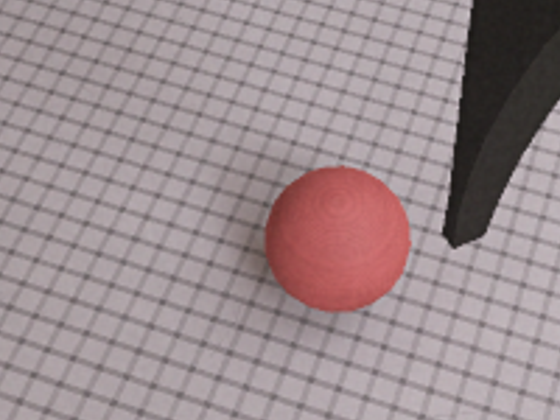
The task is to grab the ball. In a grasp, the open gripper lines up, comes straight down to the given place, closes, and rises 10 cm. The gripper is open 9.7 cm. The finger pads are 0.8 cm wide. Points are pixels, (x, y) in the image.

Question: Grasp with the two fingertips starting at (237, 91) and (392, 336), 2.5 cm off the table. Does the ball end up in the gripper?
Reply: Yes.
